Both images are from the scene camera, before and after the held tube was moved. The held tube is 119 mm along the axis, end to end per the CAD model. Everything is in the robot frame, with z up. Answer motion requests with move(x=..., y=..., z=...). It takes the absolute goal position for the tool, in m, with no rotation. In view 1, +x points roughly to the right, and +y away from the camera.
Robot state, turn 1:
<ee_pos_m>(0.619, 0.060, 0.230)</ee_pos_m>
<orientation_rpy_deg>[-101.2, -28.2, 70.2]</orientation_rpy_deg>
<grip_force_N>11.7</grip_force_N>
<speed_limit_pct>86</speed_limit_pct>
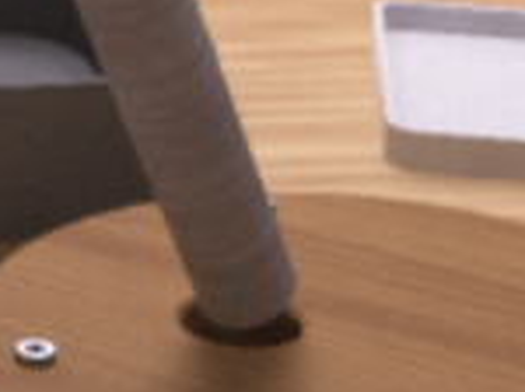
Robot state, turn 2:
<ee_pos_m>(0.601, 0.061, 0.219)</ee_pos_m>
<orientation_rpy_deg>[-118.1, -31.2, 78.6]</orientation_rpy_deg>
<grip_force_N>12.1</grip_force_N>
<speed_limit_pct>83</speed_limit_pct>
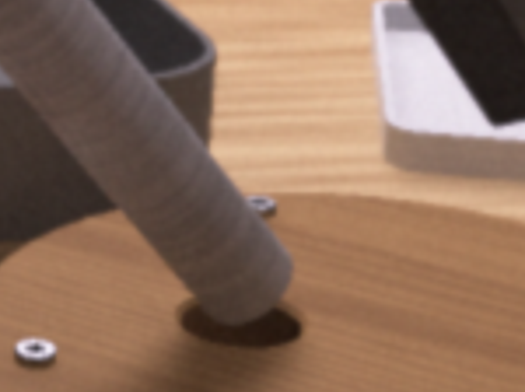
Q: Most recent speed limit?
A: 83%

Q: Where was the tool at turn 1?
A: (0.619, 0.060, 0.230)

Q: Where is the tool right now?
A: (0.601, 0.061, 0.219)
